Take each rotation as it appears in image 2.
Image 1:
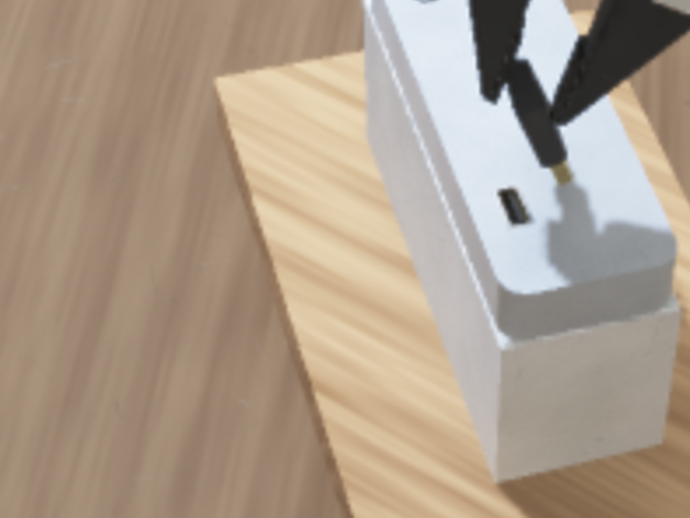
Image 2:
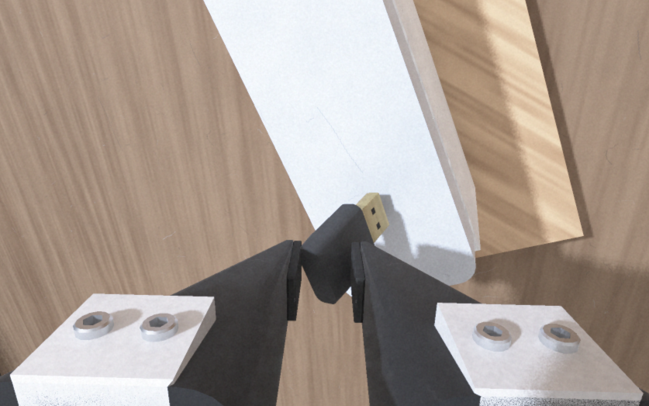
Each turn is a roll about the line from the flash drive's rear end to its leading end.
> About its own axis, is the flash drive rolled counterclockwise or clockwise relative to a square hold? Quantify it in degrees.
25.3 degrees counterclockwise
